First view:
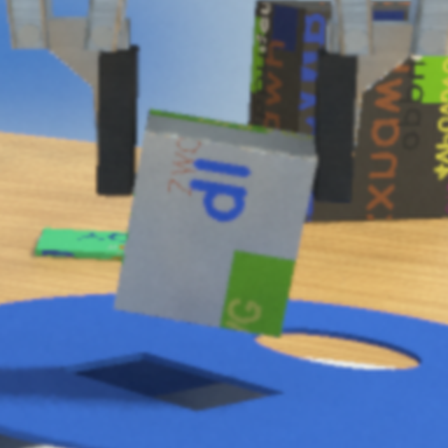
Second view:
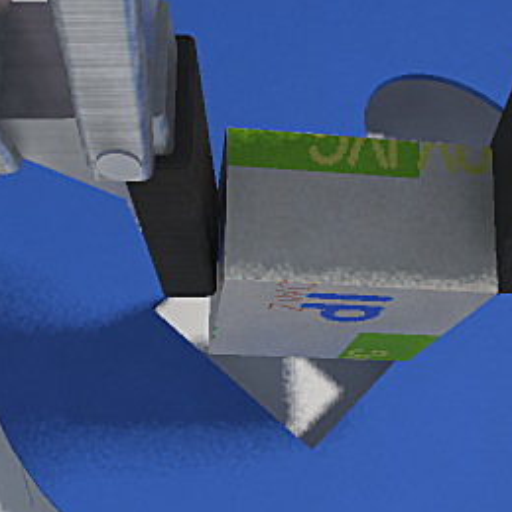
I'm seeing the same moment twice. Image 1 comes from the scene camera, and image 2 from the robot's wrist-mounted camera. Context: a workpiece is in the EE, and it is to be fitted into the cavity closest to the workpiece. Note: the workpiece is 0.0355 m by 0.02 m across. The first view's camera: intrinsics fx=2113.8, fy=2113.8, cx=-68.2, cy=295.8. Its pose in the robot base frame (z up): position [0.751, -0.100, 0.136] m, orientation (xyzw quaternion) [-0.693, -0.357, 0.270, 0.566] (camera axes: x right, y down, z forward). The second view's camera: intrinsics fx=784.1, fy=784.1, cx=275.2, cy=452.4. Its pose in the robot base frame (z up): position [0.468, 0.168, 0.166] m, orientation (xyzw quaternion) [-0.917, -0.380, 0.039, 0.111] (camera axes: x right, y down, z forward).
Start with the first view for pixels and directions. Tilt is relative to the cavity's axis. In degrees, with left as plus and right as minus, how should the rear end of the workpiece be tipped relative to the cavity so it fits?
+7°

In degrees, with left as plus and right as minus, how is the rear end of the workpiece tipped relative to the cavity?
-7°

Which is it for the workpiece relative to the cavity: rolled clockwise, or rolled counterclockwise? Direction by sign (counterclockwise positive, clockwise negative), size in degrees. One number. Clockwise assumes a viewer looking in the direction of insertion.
43

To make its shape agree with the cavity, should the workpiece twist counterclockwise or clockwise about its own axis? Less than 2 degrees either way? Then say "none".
Clockwise

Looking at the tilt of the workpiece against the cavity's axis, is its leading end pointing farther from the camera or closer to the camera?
Farther

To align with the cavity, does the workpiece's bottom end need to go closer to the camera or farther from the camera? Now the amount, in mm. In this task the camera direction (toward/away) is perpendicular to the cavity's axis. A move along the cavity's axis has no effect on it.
2.0 mm farther

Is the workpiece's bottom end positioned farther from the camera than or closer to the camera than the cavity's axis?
Closer

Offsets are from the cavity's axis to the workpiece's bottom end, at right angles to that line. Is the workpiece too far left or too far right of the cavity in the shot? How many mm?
Right, 5.4 mm
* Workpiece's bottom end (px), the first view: (197, 308)
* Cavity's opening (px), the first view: (168, 380)
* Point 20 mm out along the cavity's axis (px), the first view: (173, 290)
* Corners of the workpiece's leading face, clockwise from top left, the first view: (119, 279), (279, 307), (280, 339), (113, 309)
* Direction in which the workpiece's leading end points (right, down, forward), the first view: [-0.13, 0.93, 0.35]
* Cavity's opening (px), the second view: (277, 329)
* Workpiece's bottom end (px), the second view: (309, 302)
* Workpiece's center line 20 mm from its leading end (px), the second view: (332, 263)
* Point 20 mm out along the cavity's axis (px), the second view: (279, 284)
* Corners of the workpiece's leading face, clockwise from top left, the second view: (210, 242), (405, 253), (407, 361), (208, 354)
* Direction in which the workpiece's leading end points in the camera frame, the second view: [-0.13, 0.11, 0.98]
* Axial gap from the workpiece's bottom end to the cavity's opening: 16.8 mm
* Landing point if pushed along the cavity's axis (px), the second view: (305, 338)
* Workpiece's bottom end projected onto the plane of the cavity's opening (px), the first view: (193, 383)

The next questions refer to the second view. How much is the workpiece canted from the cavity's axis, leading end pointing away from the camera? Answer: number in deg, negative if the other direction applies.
6

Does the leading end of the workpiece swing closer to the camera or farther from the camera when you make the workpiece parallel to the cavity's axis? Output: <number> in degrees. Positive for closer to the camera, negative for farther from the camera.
6
